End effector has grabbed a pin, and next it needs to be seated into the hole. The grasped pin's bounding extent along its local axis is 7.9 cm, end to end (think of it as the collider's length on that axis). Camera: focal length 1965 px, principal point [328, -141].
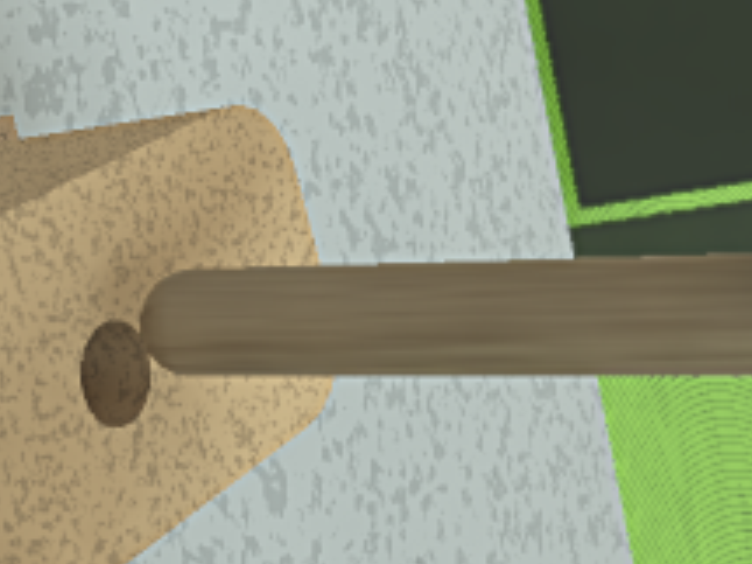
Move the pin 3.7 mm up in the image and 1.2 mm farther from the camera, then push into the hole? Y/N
No. That move goes the wrong way. Swing the pin's tail end 3 deg up in the image and 11 deg closer to the camera, pivoting on its tip. Move the pin 3.7 mm down in the image and 1.2 mm farther from the camera. Then guide it straight in.
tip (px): [147, 322]
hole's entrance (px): [116, 373]
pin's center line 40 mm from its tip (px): [647, 315]
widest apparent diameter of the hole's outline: 108 px
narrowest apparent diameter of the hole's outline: 70 px
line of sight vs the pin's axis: 60 deg
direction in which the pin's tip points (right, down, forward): [-0.91, 0.11, 0.41]
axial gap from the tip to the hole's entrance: 4.5 mm
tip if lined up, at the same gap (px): [159, 371]
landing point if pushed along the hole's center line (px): [104, 326]
